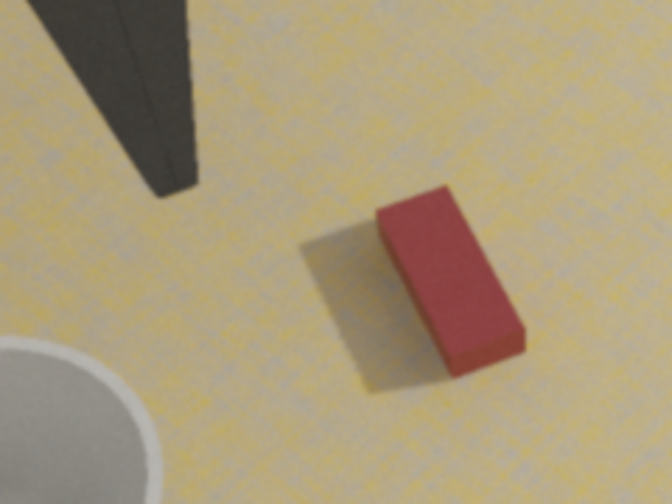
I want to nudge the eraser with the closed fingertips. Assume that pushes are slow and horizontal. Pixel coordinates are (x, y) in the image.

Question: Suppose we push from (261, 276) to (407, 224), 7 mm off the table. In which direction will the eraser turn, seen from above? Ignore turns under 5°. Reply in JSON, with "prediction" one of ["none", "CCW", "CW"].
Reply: {"prediction": "CW"}

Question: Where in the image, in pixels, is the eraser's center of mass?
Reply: (449, 280)

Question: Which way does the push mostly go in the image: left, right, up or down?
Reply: right
